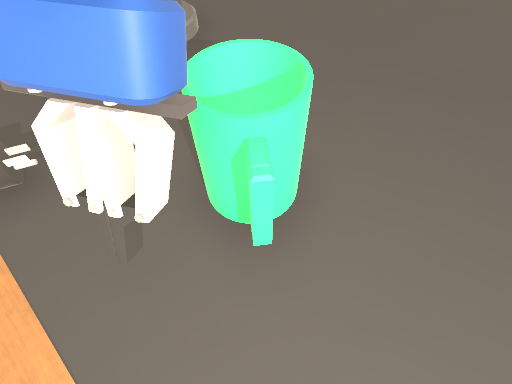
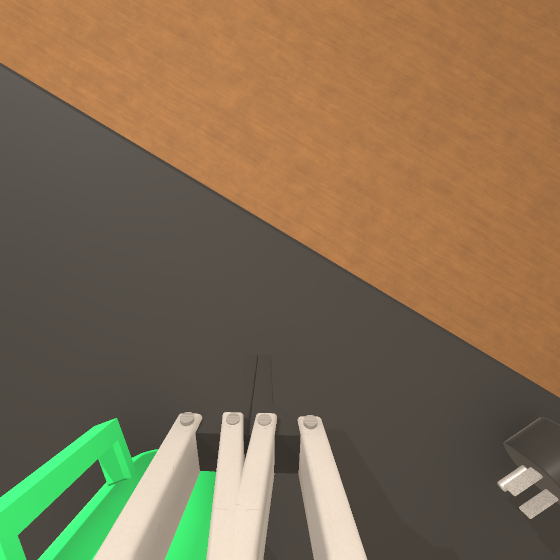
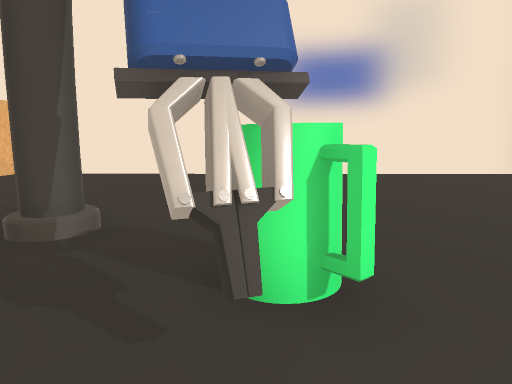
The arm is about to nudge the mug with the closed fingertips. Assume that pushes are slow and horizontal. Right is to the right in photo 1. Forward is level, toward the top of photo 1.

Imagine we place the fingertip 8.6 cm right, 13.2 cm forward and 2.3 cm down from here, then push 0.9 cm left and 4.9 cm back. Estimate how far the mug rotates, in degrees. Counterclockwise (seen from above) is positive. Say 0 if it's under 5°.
0
